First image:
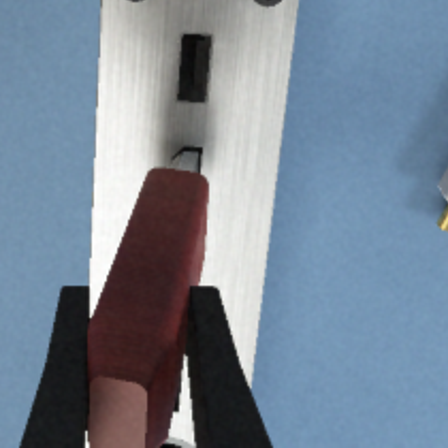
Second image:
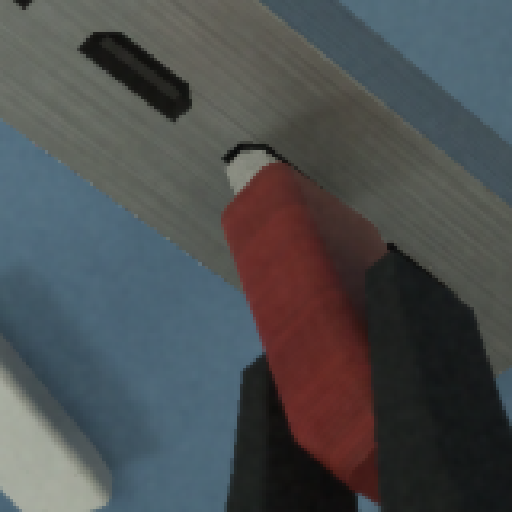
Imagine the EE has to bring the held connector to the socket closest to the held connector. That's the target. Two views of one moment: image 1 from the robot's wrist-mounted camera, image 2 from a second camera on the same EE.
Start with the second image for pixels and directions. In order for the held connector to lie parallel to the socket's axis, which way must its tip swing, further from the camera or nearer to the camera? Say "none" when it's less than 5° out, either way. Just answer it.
nearer
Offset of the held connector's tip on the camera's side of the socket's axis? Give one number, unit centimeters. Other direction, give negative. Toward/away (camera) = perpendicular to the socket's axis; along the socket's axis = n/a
0.02
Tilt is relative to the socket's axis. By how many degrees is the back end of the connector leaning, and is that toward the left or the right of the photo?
12.2°, toward the right.
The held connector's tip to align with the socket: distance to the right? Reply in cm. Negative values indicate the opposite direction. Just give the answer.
0.00
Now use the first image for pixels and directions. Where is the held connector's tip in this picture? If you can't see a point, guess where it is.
[184, 187]
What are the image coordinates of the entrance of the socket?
[184, 183]
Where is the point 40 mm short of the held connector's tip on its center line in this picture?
[135, 356]
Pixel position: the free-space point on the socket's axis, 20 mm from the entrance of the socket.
[195, 263]
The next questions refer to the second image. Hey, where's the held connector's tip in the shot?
[281, 183]
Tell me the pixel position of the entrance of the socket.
[281, 180]
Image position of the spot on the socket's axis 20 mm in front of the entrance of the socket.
[283, 298]
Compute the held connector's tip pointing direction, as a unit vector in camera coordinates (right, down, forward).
[-0.21, -0.35, 0.91]
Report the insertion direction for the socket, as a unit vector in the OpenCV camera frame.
[0.00, -0.47, 0.88]
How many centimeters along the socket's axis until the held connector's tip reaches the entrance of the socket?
0.10 cm
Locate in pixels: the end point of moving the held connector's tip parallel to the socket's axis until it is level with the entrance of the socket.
[281, 178]
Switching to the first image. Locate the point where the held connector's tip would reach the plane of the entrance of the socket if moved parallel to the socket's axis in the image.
[183, 184]
